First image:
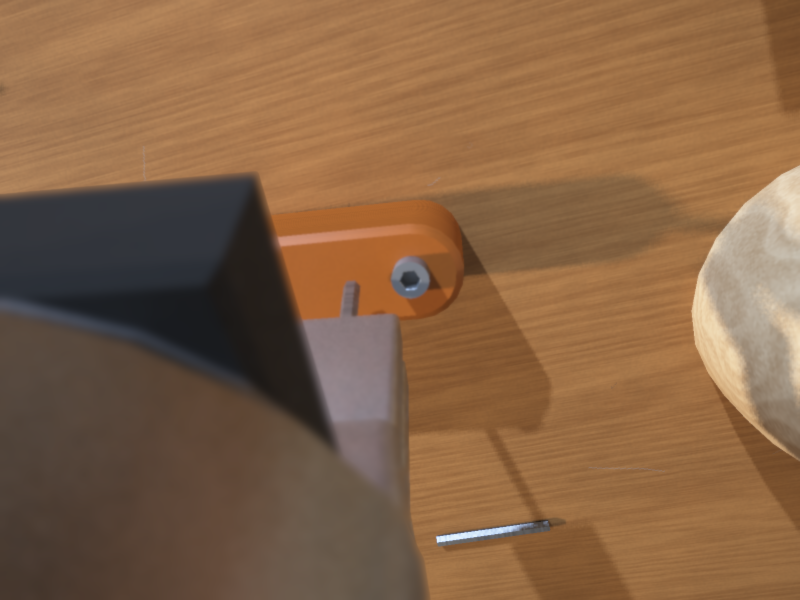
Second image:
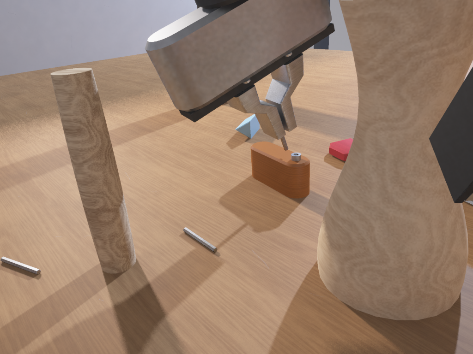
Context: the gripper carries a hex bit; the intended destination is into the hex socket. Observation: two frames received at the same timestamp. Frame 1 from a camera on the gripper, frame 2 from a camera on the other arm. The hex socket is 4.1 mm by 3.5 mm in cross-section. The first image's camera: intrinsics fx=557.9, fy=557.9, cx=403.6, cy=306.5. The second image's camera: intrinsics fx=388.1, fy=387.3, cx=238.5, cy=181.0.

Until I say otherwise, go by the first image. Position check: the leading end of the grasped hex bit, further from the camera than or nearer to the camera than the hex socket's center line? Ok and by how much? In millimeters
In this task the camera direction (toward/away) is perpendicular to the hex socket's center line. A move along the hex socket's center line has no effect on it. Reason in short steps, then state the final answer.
The first image: leading end at [352, 285], hex socket at [410, 280]
The second image: leading end at [286, 149], hex socket at [296, 154]
Let g be the gap along the axis, d the offset away from the first image's camera, and s the offset to the right in the first image
s ≈ -10.2 mm
In the first image it looks 3.3 mm out along the axis: 0.32 g + 0.94 d + 0.14 s = 3.3
In the second image it looks 3.8 mm out along the axis: 0.93 g - 0.09 d - 0.36 s = 3.8
Solving: g = 0.6 mm, d = 4.8 mm
Answer: 4.8 mm further

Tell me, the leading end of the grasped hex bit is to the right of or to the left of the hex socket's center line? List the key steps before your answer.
Leading end at [352, 285], hex socket at [410, 280]
Gap along the axis ≈ 0.6 mm
Pushed straight in, it lands at [352, 284]
Its miss has a component of 52.8 px to the left
Scale that way ≈ 5.19 px/mm
Offset = 52.8 / 5.19 = 10.2 mm
Answer: Left

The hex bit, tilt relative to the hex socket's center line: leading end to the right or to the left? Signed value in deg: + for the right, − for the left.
-10

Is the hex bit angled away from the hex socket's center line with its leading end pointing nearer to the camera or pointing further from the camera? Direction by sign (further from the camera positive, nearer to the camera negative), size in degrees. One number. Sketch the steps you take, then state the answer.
If it were straight, the hex bit would be seen about 21° from end-on
It's seen about 40° from end-on
Its tail end leans 40 - 21 = 19° further from the camera, so its leading end points nearer to the camera
Answer: -19
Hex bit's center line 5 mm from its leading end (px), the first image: [350, 303]
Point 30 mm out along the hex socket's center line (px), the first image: [396, 347]
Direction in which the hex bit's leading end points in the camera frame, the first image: [0.00, -0.66, 0.75]
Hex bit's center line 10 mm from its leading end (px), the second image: [282, 138]
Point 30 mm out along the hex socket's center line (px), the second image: [296, 114]
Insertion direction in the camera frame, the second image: [0.07, 0.90, 0.43]
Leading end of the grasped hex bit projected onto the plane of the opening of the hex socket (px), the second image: [286, 150]
